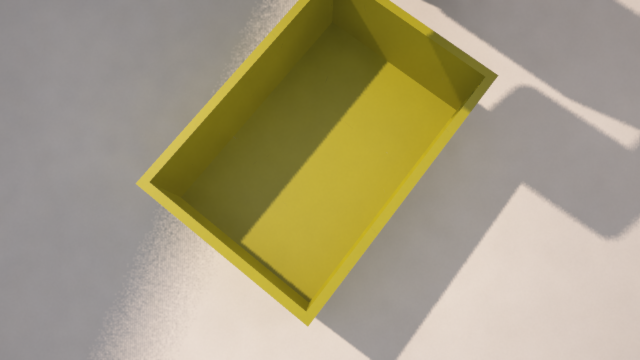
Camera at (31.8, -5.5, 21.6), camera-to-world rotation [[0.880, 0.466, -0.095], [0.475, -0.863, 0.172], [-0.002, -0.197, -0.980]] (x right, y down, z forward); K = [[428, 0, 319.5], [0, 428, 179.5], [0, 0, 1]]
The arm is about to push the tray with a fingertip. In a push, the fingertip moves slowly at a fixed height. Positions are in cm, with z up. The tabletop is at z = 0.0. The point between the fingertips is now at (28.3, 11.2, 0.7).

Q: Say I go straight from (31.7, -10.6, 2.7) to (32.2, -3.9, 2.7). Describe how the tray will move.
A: It slides, and turns counterclockwise by about 10° (seen from above).
